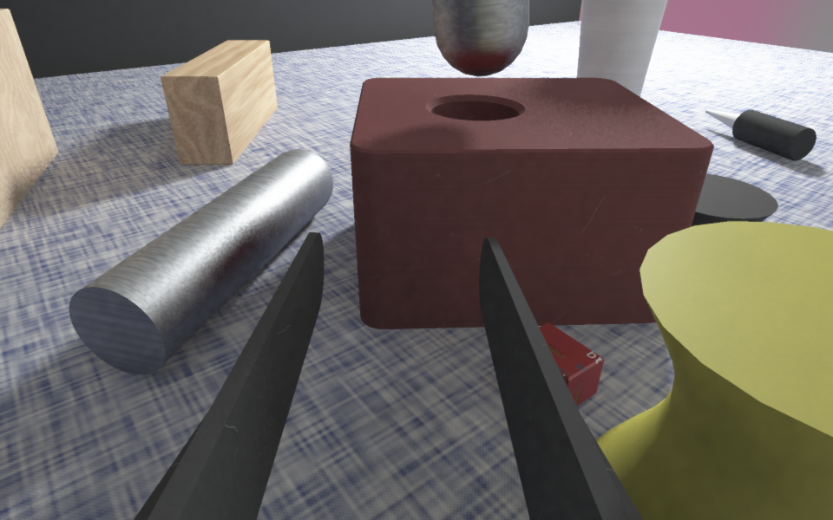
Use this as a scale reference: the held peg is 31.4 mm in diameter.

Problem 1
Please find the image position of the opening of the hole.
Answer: [475, 106]
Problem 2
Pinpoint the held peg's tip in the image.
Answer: [482, 74]
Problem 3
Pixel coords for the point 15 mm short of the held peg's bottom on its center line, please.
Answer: [481, 28]
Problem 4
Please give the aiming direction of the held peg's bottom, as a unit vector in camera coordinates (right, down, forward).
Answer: [0.09, 0.84, 0.53]
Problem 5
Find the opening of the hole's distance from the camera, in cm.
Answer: 20.3 cm
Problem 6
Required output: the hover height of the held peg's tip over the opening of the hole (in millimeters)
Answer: 12
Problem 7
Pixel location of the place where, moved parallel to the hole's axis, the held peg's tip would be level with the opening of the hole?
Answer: [480, 107]
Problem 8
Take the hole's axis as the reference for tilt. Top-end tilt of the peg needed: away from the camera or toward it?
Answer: The top end needs tilting 2° away from the camera.
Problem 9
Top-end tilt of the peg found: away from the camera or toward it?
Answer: The top end is tilted 2° toward the camera.
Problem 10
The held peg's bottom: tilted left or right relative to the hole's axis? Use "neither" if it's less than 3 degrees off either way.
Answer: Right
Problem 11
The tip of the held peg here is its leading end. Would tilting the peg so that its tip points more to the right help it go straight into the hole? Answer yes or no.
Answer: no
